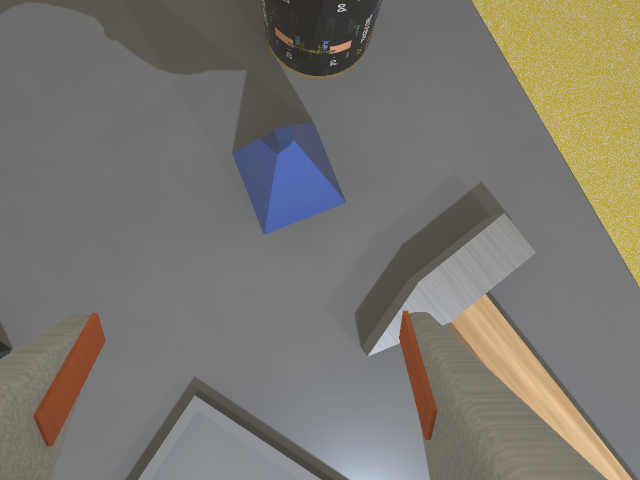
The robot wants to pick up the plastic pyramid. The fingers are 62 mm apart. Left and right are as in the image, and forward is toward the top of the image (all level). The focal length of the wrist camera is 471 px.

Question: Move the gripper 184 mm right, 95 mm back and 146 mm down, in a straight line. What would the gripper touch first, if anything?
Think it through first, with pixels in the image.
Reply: Path of the gripper's tip: [253, 325] to [635, 473]
Height above the table: 183 mm to 36 mm
Nothing is in the way.
Answer: Nothing
